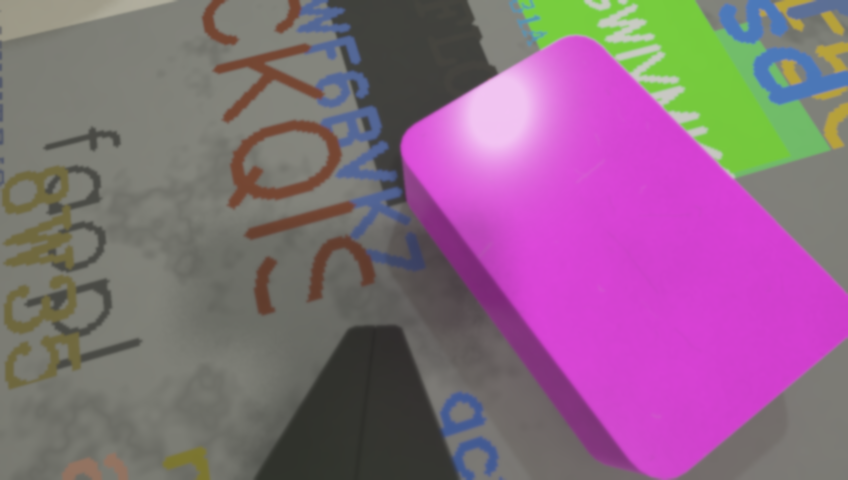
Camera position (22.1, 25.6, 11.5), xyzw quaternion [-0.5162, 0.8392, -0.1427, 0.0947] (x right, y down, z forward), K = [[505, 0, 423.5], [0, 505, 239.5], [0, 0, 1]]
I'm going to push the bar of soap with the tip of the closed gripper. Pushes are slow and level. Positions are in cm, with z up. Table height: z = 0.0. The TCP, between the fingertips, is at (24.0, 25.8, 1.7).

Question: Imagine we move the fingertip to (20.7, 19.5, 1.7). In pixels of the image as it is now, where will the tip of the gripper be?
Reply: (745, 336)

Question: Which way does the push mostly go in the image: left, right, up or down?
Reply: right

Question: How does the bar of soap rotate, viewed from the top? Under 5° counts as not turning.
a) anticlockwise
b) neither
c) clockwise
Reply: a
